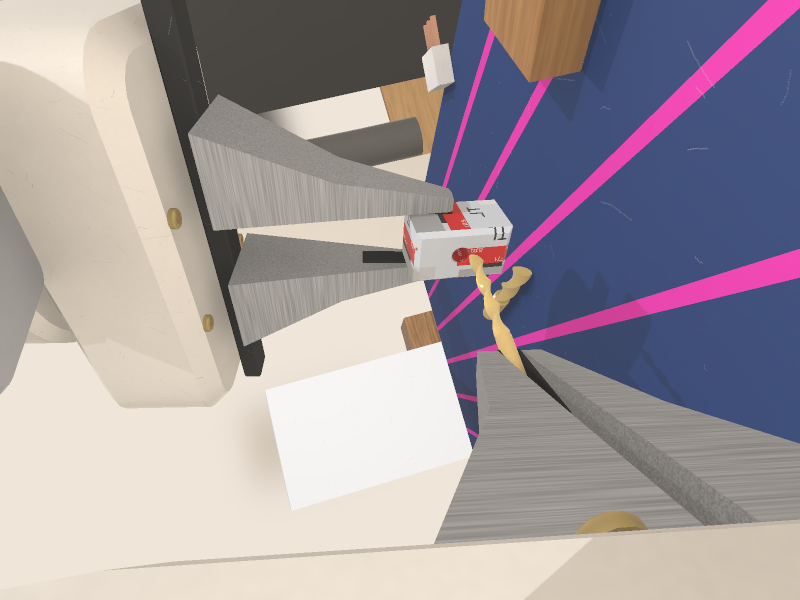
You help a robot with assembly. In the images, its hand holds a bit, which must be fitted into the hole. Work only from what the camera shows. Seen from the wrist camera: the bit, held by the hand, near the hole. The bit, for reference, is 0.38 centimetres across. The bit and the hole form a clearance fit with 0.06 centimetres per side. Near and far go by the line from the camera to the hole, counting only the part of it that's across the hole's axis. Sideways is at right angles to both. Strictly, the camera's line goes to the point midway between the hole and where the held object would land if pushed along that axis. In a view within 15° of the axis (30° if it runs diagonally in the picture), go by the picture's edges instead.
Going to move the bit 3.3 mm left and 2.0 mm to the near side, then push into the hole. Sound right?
No. Swing the bit's tail end 5° right and 5° to the far side, pivoting on its leading end. Then make that move, and push it straight in.
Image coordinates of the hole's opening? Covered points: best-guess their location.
[460, 255]
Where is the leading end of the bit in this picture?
[475, 257]
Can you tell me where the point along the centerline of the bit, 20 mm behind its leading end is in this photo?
[491, 302]
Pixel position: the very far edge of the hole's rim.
[464, 261]
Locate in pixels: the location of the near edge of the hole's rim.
[457, 249]
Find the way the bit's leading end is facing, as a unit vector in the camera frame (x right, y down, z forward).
[-0.08, -0.63, 0.77]
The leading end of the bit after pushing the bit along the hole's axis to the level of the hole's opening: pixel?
[473, 254]
